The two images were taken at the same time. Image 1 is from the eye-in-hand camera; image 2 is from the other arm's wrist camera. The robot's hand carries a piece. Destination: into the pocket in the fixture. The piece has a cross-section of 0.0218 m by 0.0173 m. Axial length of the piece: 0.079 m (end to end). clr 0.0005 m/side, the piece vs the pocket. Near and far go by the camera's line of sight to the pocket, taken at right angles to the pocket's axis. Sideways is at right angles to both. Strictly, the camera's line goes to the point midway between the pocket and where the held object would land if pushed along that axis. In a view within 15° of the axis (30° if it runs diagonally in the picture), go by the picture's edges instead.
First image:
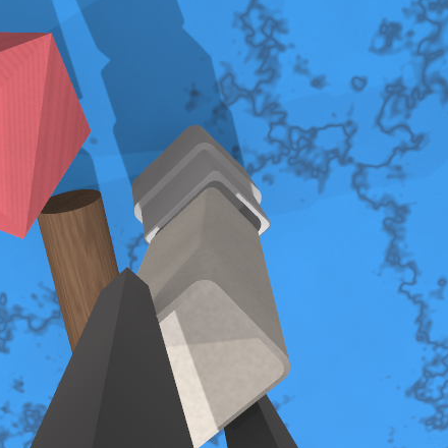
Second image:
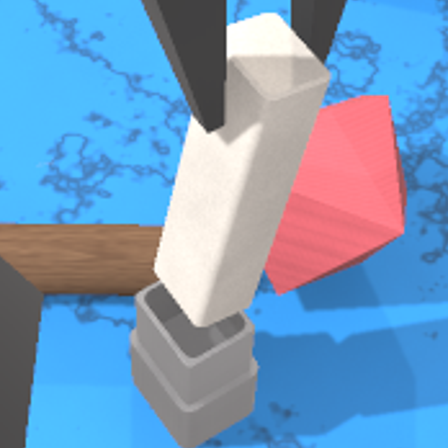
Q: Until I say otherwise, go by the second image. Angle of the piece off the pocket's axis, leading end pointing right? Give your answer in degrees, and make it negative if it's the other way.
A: -9
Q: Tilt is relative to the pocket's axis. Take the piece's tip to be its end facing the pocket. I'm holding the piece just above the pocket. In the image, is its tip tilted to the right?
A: No
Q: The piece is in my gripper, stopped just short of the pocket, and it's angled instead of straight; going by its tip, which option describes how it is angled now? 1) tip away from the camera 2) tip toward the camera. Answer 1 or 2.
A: 2
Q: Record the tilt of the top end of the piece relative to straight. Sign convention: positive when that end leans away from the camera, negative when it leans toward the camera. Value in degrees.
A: 7°
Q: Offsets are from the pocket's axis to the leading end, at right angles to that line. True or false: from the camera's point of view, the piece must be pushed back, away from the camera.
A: False
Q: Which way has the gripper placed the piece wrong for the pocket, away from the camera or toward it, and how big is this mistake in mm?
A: Away from the camera, 2 mm.
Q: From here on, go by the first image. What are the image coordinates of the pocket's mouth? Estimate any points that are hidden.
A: [207, 231]
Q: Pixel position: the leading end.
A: [203, 239]
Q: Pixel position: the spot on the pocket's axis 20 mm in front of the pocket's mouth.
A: [218, 262]
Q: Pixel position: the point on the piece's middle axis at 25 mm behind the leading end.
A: [200, 266]
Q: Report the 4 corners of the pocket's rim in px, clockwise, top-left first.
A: [149, 238], [215, 176], [265, 224], [199, 284]
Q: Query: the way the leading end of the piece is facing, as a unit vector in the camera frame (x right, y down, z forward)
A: [0.18, -0.18, 0.97]
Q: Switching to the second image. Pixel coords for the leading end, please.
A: [201, 287]
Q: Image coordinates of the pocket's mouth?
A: [194, 310]
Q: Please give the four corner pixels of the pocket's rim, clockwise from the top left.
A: [140, 295], [199, 262], [250, 326], [189, 361]
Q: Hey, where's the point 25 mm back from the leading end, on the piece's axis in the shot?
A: [220, 223]
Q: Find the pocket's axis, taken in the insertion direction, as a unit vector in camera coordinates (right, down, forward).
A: [0.01, 0.48, 0.88]
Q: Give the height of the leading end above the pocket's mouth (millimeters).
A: 9 mm
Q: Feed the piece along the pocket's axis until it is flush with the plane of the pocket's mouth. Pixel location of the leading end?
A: [201, 304]
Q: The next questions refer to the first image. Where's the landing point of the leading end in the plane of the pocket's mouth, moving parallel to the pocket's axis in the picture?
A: [199, 227]
